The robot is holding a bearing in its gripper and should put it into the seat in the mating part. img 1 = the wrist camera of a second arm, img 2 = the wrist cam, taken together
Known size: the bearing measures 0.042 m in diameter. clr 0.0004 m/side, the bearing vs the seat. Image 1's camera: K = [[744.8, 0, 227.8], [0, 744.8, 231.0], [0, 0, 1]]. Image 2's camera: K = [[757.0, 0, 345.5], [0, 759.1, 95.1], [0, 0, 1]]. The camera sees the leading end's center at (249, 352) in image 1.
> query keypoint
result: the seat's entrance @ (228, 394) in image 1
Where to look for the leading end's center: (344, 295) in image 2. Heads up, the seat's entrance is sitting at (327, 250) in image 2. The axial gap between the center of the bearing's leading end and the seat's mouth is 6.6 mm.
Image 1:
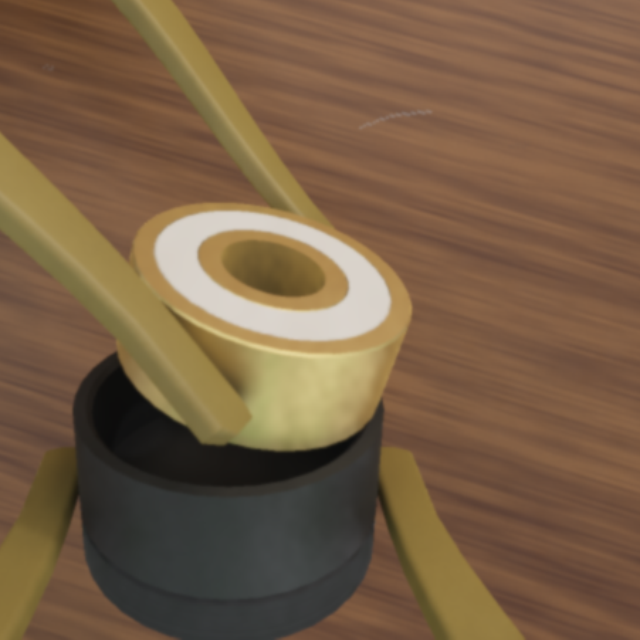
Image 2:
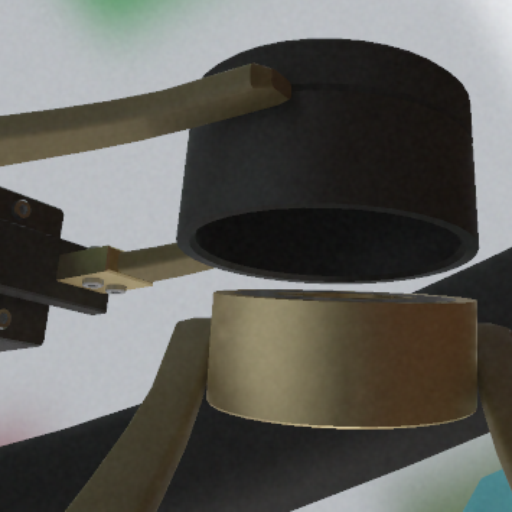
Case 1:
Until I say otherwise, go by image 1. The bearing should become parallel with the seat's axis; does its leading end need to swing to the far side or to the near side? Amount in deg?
Near side, 7°
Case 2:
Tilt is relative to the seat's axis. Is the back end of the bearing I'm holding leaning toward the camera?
Yes.
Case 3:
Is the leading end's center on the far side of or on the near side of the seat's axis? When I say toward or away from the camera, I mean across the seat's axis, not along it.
Far side
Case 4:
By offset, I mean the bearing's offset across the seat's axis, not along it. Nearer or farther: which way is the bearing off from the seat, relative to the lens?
Farther
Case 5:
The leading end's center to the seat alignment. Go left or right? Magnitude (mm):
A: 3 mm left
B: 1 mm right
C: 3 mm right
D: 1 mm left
A
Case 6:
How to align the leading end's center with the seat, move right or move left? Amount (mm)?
Left, 3 mm
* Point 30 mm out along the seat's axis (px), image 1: (228, 214)
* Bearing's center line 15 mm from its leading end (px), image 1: (272, 272)
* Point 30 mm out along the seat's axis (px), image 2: (321, 455)
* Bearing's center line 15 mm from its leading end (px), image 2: (341, 394)
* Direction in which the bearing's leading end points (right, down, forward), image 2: [0.03, -0.98, 0.21]
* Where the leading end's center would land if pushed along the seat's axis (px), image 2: (345, 254)
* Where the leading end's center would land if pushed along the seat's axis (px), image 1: (249, 389)
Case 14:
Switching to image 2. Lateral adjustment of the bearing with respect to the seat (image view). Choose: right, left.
Left
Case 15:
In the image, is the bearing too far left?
No
